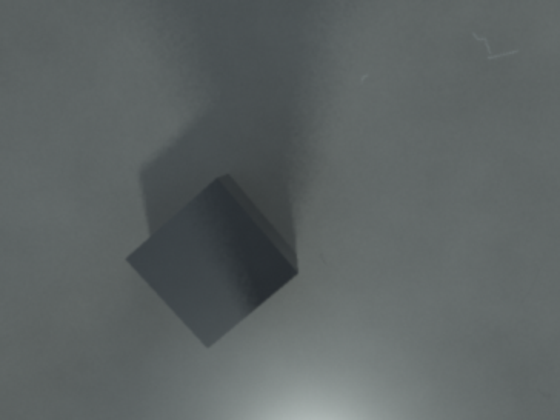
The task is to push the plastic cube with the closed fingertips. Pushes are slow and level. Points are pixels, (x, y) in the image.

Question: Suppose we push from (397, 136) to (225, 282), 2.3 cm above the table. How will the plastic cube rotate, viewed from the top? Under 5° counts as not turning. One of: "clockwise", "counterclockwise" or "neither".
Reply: clockwise
